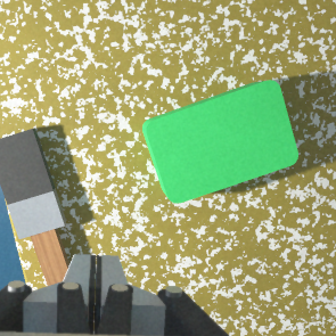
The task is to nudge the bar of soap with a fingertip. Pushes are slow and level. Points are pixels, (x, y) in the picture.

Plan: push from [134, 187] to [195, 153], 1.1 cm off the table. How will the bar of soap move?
It slides along with almost no turn.
